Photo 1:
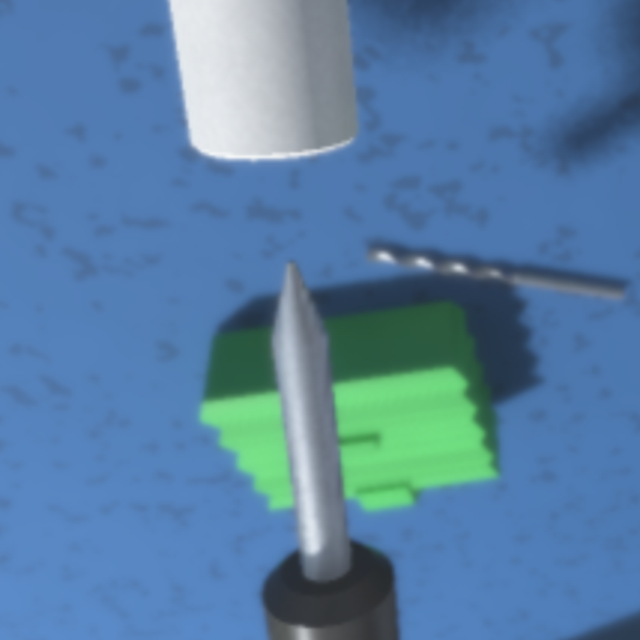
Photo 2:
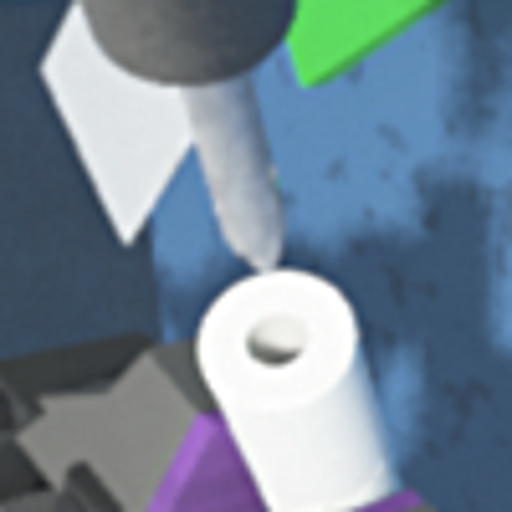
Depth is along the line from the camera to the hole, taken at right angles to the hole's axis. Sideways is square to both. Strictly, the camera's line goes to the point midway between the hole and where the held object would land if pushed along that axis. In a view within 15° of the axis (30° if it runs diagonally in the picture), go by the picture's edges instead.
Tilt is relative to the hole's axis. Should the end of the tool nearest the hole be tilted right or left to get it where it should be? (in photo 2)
right
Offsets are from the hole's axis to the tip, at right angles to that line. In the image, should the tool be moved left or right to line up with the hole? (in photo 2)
Left
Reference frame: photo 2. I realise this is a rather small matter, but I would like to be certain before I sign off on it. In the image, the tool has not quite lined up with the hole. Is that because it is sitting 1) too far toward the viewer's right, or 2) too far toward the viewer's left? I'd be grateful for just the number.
1
